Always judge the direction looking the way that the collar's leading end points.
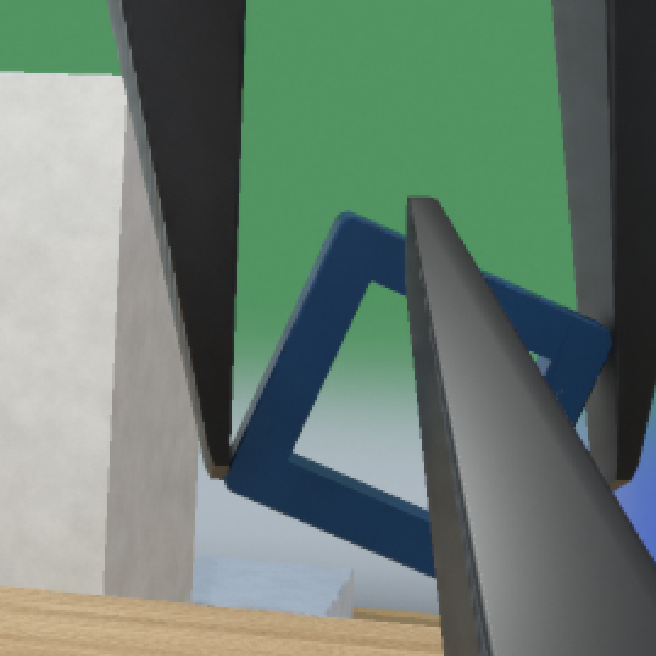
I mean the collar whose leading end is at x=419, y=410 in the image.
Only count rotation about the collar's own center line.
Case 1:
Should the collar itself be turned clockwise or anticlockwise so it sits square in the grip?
clockwise
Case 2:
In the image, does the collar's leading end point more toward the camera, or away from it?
toward
